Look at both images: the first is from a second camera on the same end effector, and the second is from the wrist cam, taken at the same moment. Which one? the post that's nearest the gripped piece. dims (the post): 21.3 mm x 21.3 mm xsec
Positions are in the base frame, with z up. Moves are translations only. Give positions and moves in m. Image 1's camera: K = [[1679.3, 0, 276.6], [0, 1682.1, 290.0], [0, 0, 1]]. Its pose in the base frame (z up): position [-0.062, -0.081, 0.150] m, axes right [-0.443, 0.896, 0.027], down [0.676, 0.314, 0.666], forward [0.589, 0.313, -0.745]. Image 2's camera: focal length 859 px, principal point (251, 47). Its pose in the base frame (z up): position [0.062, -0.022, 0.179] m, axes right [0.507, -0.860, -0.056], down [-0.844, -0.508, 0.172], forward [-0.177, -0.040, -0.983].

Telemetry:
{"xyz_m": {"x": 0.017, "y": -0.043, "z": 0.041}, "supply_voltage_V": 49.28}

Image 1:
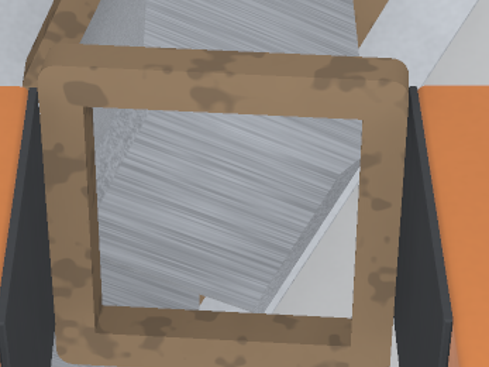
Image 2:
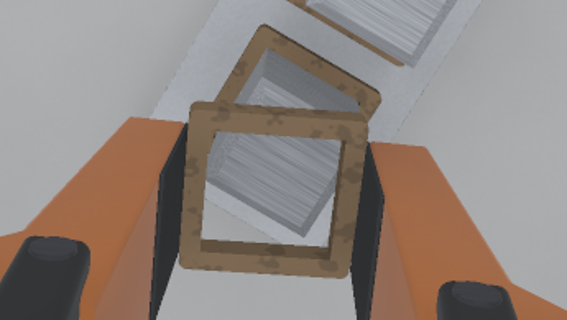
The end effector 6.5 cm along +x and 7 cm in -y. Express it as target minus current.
{"x": 0.065, "y": -0.070, "z": 0.000}
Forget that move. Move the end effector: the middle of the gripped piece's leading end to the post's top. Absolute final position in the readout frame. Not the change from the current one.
{"x": 0.021, "y": -0.043, "z": 0.038}
